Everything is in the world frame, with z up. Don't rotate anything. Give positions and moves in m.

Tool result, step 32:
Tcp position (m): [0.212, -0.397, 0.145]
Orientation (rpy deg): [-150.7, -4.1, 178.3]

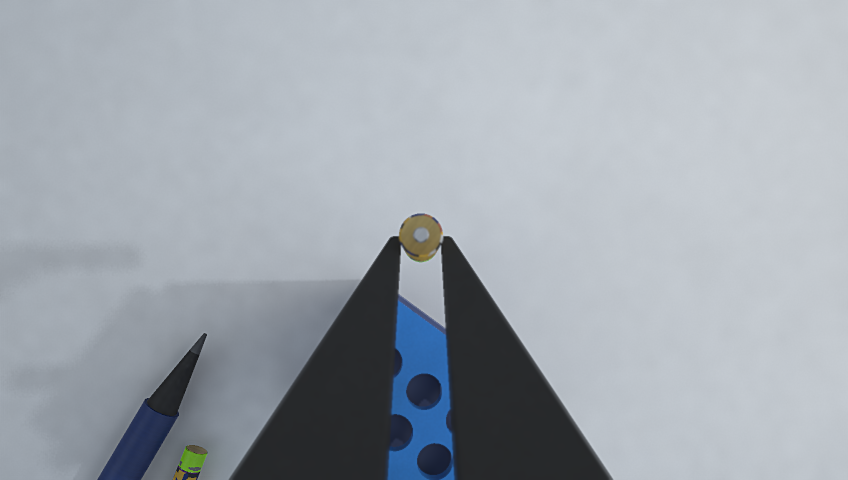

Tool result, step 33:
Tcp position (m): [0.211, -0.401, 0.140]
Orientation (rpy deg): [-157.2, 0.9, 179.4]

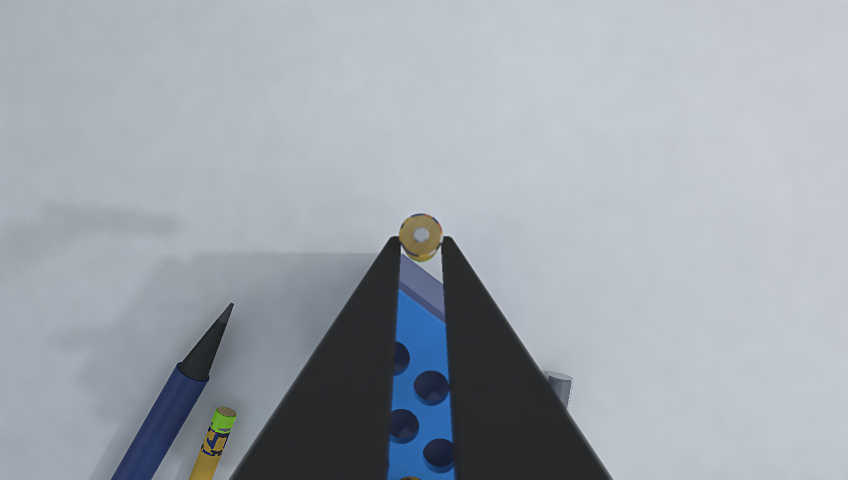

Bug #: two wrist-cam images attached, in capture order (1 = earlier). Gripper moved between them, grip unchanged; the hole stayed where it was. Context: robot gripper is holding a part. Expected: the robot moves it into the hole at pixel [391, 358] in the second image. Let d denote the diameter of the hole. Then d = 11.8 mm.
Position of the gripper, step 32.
[0.212, -0.397, 0.145]
